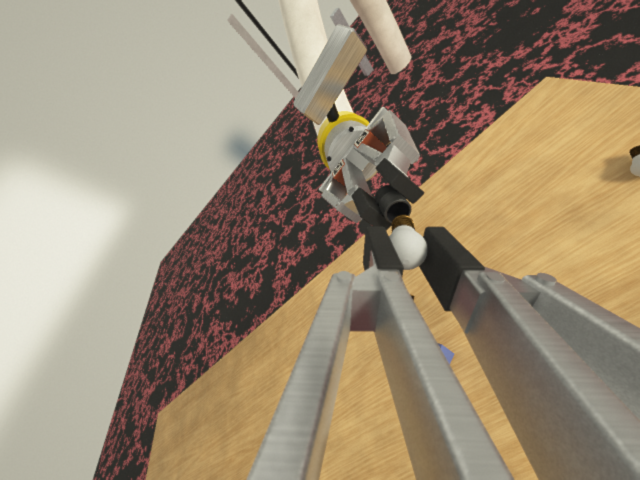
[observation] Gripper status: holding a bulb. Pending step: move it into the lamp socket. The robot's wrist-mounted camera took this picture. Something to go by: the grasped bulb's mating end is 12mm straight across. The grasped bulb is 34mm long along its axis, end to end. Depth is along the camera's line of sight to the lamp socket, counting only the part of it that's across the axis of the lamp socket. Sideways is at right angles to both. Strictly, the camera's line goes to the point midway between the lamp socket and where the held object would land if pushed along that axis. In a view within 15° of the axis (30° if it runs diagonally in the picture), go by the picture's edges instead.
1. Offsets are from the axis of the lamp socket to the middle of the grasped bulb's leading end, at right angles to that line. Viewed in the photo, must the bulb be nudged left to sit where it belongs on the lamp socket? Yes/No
No
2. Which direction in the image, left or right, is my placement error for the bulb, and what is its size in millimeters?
Left, 1.8 mm
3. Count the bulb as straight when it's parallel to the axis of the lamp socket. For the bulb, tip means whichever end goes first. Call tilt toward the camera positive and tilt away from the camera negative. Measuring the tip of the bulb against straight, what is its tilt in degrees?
-11°
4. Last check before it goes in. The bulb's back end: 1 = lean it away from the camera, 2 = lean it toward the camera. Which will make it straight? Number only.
1
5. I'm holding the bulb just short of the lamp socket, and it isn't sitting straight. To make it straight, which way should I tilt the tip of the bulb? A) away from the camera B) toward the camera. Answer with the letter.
B
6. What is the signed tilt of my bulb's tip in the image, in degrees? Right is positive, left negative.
13°
